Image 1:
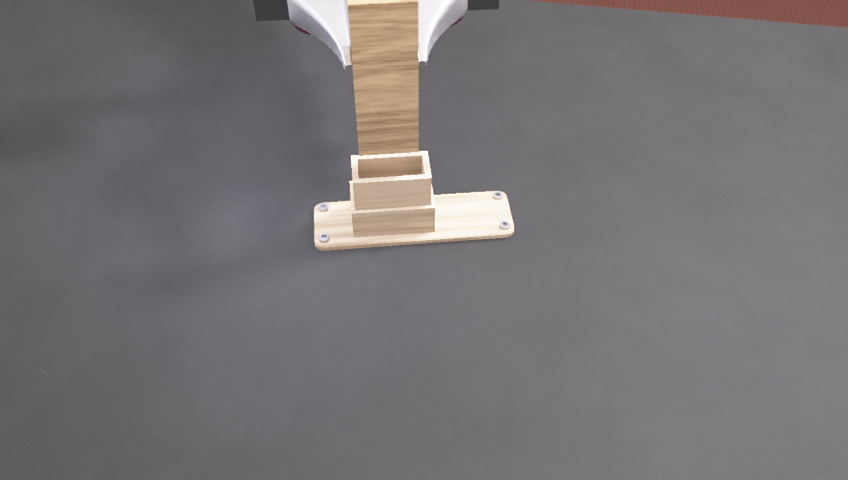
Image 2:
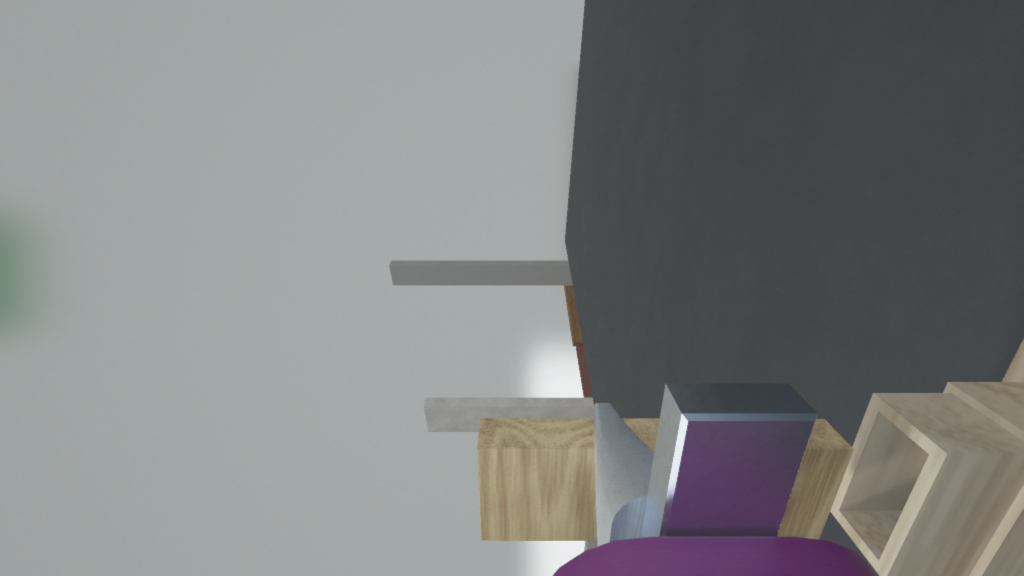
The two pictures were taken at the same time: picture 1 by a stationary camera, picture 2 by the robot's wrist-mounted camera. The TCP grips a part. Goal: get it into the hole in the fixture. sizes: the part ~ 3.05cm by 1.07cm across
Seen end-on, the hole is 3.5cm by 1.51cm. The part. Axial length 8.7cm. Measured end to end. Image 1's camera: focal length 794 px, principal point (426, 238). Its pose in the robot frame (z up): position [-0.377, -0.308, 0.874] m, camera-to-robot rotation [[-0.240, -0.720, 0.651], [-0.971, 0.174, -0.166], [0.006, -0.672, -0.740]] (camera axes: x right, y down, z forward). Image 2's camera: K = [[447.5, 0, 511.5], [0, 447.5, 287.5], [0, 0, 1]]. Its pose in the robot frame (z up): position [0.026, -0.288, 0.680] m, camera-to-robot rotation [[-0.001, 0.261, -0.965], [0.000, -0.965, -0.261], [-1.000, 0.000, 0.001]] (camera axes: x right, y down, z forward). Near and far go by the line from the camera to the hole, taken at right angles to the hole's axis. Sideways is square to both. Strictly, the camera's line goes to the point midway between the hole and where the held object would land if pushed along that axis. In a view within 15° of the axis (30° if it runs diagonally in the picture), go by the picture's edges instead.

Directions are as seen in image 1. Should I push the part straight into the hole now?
Yes. It's lined up and straight, so guide it straight in.
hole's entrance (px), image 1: (390, 166)
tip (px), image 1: (388, 147)
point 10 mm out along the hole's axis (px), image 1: (390, 152)
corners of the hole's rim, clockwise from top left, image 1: (357, 159), (422, 155), (425, 174), (358, 178)
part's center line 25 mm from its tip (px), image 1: (386, 109)
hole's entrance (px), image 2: (878, 485)
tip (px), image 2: (822, 480)
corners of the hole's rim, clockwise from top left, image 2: (878, 410), (929, 454), (878, 560), (838, 510)
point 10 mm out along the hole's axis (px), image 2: (839, 485)
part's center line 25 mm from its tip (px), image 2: (724, 480)
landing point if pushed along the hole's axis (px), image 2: (877, 480)
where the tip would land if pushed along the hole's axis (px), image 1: (389, 167)
